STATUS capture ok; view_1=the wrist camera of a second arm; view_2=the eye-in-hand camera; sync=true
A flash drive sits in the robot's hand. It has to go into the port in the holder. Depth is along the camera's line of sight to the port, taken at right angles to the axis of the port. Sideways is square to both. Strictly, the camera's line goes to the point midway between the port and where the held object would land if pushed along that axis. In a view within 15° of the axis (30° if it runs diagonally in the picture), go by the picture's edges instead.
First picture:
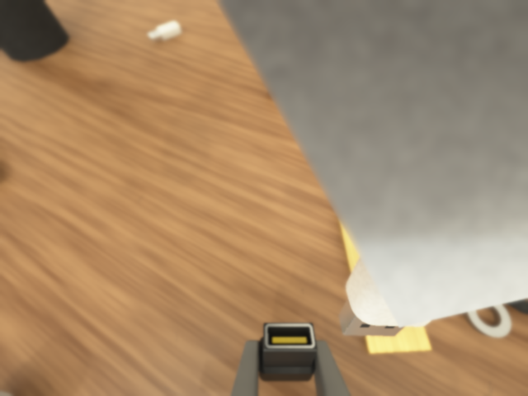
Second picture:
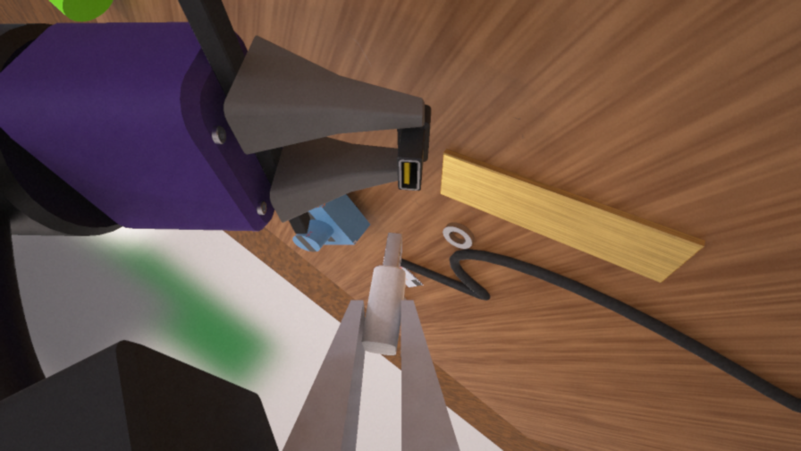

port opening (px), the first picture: (289, 335)
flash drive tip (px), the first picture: (365, 325)
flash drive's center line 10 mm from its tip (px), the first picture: (381, 305)
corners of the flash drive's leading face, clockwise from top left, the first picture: (337, 314), (387, 316), (395, 337), (342, 335)
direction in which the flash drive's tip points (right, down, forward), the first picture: [-0.03, 0.78, 0.63]
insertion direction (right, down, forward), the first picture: [0.00, 0.80, 0.61]
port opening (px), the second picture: (409, 175)
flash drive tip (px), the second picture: (395, 241)
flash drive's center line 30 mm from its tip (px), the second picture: (381, 333)
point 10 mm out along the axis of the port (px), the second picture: (406, 201)
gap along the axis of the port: 14.2 mm
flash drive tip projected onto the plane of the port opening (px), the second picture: (400, 206)
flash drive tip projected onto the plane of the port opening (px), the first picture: (351, 348)

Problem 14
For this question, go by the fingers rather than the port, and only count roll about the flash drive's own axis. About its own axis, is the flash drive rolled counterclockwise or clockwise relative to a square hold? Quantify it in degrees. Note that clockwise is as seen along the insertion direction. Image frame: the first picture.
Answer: 0 degrees

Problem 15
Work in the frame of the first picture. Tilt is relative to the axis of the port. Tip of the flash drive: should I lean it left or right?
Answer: Right.

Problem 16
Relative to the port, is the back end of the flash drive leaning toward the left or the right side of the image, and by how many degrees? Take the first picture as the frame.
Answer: Toward the right side, 2 degrees

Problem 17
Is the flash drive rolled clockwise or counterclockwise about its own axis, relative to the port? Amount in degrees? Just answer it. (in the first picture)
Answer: clockwise, 1 degree
